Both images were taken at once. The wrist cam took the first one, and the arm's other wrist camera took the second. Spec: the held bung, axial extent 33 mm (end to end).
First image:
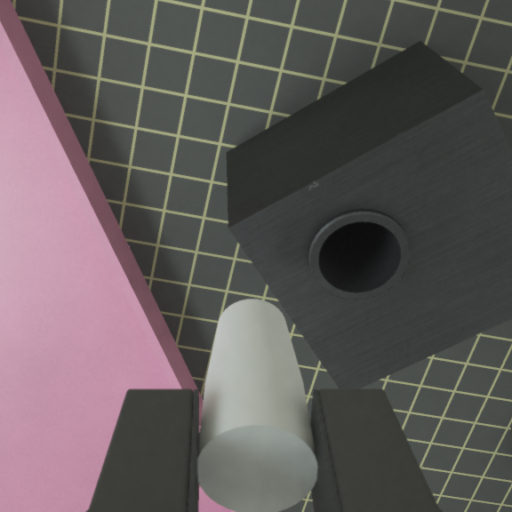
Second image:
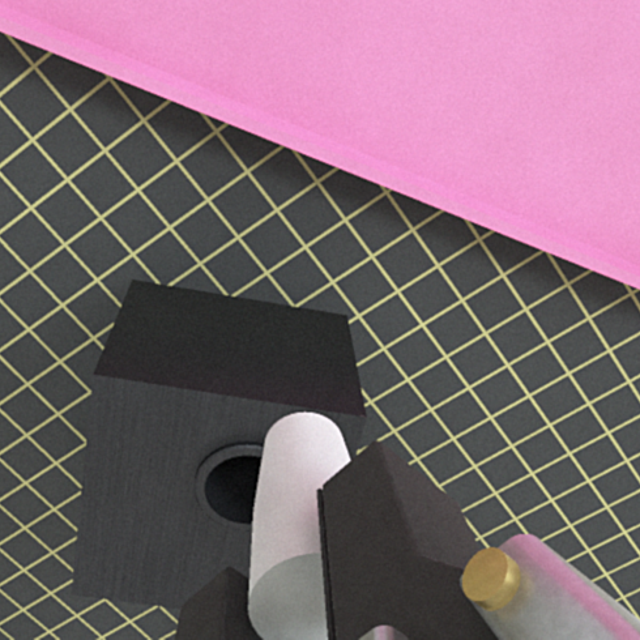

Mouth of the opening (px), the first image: [359, 258]
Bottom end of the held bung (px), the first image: [252, 327]
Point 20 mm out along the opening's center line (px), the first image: [381, 316]
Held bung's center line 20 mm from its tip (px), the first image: [254, 404]
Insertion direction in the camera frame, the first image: [0.00, -0.42, 0.91]
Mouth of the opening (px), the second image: [247, 490]
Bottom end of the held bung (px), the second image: [303, 445]
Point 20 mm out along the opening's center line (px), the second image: [243, 569]
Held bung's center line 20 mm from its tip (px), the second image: [311, 531]
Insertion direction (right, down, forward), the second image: [0.00, -0.42, 0.91]
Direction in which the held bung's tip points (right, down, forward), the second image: [-0.02, -0.40, 0.92]
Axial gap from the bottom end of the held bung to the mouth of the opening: 14 mm
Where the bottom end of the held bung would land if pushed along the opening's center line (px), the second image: [301, 397]
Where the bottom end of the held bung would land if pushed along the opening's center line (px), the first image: [249, 286]
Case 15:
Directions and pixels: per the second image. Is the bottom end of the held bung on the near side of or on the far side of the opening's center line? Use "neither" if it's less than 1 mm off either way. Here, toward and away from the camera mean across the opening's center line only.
Near side
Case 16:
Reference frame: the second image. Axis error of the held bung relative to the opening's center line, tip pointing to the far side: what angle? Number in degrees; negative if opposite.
1
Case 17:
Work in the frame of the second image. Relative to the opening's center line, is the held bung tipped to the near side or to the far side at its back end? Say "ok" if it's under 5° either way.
ok
